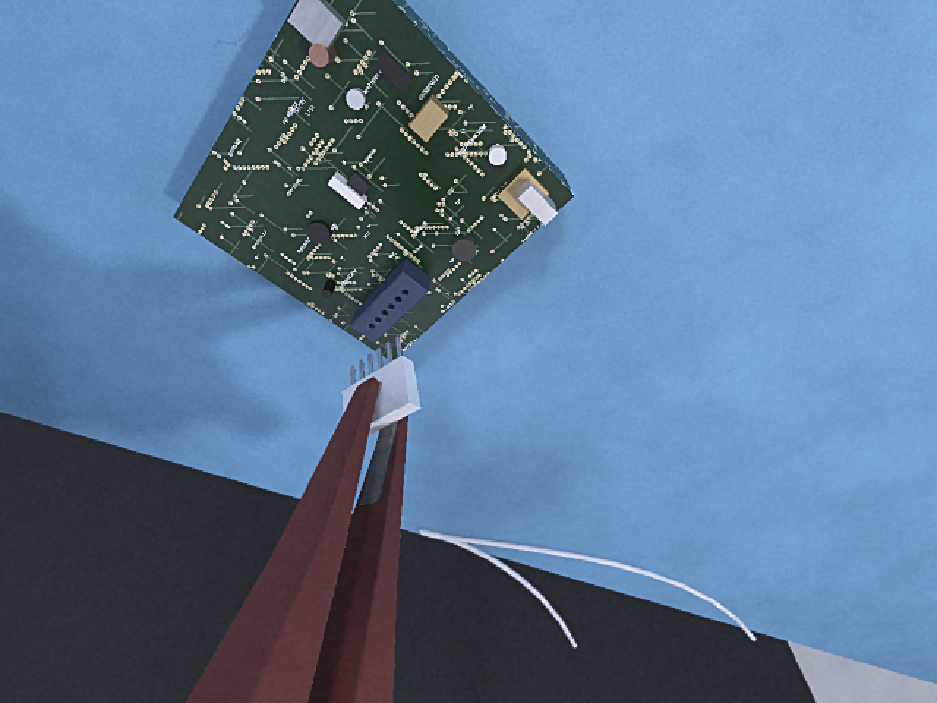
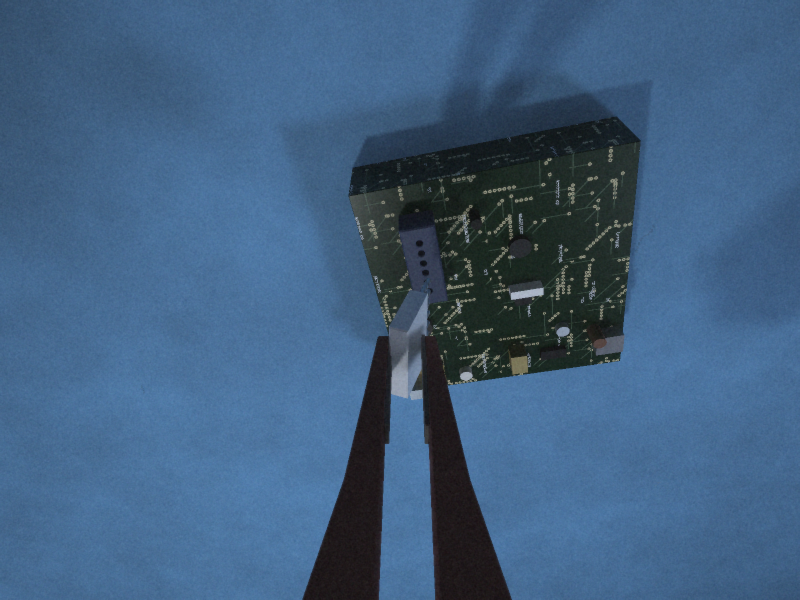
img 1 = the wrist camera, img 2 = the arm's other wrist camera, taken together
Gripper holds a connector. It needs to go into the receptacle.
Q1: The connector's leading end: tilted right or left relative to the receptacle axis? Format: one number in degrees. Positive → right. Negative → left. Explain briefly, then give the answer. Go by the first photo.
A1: Leading end at [374, 352]
20 mm back along its center line: [381, 414]
If it were straight, that would be at [361, 402]
The difference has a component of 22.3 px right
At about 3.99 px/mm, that's 22.3 / 3.99 = 5.6 mm
Its back end leans asin(5.6 / 20) = 16° that way, so its leading end points left
Answer: -16

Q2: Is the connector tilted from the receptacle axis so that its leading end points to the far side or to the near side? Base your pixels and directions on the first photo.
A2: near side

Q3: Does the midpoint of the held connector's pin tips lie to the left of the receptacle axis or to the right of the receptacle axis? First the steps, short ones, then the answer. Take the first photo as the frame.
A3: Leading end at [374, 352], receptacle at [387, 310]
Gap along the axis ≈ 19.9 mm
Pushed straight in, it lands at [384, 312]
Its miss has a component of 2.7 px left
Scale that way ≈ 3.23 px/mm
Offset = 2.7 / 3.23 = 0.8 mm
Answer: left

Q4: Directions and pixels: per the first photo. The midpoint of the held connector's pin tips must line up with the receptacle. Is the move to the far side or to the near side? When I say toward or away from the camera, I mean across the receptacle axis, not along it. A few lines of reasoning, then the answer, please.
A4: The first photo: leading end at [374, 352], receptacle at [387, 310]
The second photo: leading end at [427, 306], receptacle at [424, 268]
Let g be the gap along the axis, d the offset away from the first photo's camera, and s the offset to the right in the first photo
s ≈ -0.8 mm
In the first photo it looks 12.5 mm out along the axis: 0.57 g + 0.82 d = 12.5
In the second photo it looks 10.2 mm out along the axis: 0.57 g - 0.7 d + 0.42 s = 10.2
Solving: g = 20.1 mm, d = 1.3 mm
Answer: near side

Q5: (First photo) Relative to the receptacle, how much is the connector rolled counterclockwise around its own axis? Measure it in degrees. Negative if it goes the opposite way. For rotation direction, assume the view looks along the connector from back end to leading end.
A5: -11

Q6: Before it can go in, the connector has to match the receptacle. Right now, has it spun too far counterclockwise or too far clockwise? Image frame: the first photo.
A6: clockwise
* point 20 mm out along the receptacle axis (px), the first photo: [378, 349]
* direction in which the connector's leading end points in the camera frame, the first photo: [-0.20, -0.81, 0.56]
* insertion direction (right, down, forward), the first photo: [0.00, -0.62, 0.78]
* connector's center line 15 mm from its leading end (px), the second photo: [409, 343]
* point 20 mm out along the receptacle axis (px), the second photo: [428, 311]
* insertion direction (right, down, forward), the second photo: [-0.01, -0.62, 0.78]
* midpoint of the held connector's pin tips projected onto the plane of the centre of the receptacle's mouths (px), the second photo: [424, 264]
